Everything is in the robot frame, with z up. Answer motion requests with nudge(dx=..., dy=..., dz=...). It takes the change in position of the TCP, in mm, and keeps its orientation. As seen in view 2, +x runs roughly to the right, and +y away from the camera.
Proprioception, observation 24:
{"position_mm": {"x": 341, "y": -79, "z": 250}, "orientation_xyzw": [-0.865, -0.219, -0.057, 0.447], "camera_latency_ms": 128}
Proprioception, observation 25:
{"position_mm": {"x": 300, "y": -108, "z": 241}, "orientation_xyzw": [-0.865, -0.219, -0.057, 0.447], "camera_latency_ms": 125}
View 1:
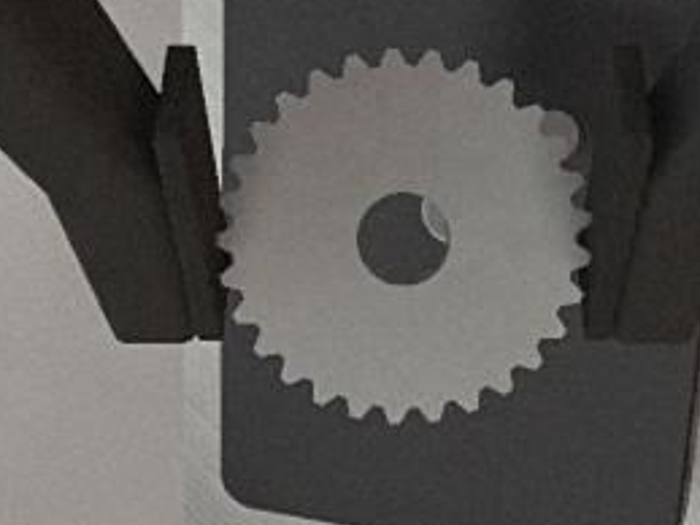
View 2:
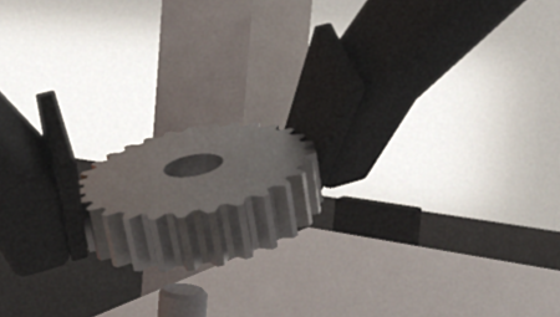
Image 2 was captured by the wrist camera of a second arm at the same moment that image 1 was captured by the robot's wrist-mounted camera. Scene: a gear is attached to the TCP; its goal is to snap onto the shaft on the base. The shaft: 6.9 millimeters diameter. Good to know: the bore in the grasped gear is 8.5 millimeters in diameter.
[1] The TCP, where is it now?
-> {"x": 300, "y": -108, "z": 241}
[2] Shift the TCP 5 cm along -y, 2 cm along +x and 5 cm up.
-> nudge(dx=20, dy=-50, dz=50)
